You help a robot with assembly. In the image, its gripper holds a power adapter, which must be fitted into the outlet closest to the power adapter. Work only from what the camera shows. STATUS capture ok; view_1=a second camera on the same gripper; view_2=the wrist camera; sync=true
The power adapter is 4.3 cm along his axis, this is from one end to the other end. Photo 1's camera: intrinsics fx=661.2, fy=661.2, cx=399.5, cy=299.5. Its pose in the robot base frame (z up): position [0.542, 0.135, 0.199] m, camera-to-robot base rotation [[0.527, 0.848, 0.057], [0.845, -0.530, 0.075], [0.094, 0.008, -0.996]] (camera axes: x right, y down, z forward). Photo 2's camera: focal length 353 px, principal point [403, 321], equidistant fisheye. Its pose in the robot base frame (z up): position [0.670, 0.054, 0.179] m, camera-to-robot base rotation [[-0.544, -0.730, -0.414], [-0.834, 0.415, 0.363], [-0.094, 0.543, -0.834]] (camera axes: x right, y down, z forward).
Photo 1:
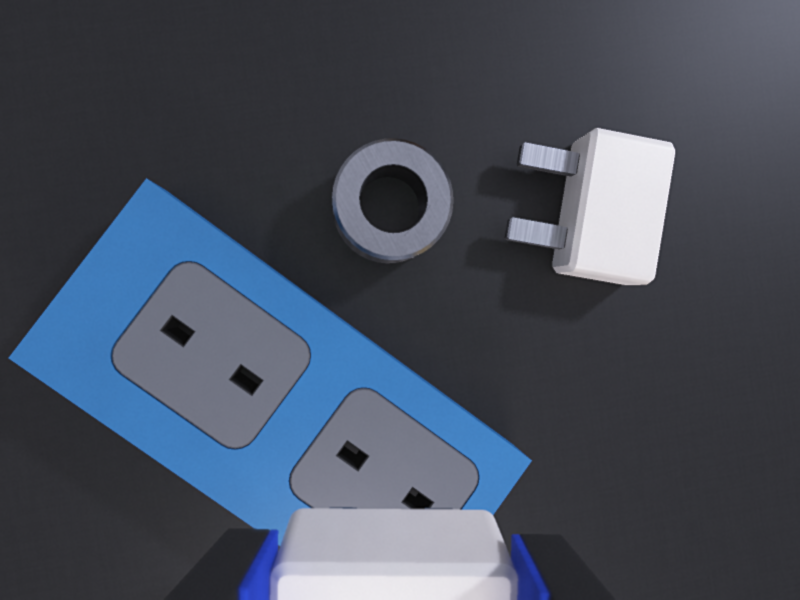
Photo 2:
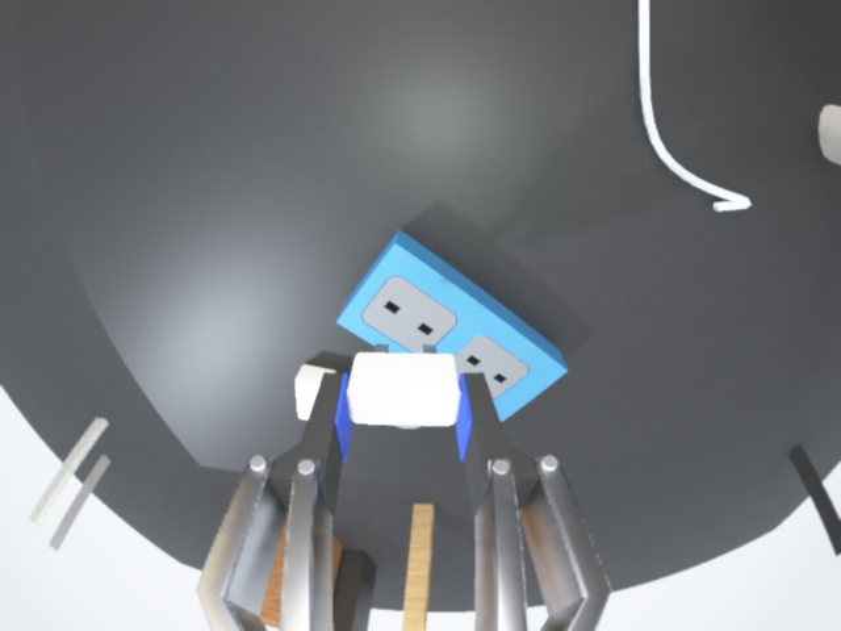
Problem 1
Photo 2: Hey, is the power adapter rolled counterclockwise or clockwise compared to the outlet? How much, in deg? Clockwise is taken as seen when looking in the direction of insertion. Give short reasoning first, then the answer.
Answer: Across its tip, its midline runs from [375, 346] to [435, 347]
Matched to the outlet, that would run from [380, 331] to [429, 362]
So it's rolled about 36° counterclockwise
So: 36° counterclockwise

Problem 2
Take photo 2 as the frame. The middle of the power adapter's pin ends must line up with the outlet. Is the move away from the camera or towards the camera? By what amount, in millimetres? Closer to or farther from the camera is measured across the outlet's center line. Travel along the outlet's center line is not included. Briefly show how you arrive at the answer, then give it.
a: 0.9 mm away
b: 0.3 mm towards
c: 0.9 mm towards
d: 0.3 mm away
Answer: Photo 2: tip at [405, 347], outlet at [409, 318]
Photo 1: tip at [390, 515], outlet at [385, 479]
Let g be the gap along the axis, d the offset away from photo 2's camera, and s the offset to the right in photo 2
s ≈ 0.5 mm
In photo 2 it looks 13.6 mm out along the axis: 0.54 g + 0.84 d = 13.6
In photo 1 it looks 8.1 mm out along the axis: 0.28 g - 0.89 d - 0.36 s = 8.1
Solving: g = 26.6 mm, d = -0.9 mm
So: a

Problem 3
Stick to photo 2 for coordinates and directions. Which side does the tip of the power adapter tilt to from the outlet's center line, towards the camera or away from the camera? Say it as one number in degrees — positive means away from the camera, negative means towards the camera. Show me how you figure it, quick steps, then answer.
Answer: If it were straight, the power adapter would be seen about 38° from end-on
It's seen about 33° from end-on
Its rear end leans 38 - 33 = 5° towards the camera, so its tip points away from the camera
So: 5

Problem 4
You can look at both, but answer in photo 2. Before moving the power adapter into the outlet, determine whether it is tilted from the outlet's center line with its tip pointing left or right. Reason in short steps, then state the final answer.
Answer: Tip at [405, 347]
30 mm back along its center line: [404, 388]
If it were straight, that would be at [399, 392]
The difference has a component of 4.2 px right
At about 2.49 px/mm, that's 4.2 / 2.49 = 1.7 mm
Its rear end leans asin(1.7 / 30) = 3° that way, so its tip points left
So: left
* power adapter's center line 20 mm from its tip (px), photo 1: [392, 555]
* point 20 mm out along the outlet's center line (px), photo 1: [391, 502]
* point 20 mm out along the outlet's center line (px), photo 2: [405, 340]
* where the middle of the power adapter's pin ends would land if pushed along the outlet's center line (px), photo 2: [410, 317]
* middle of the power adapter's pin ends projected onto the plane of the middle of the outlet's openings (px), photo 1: [383, 482]
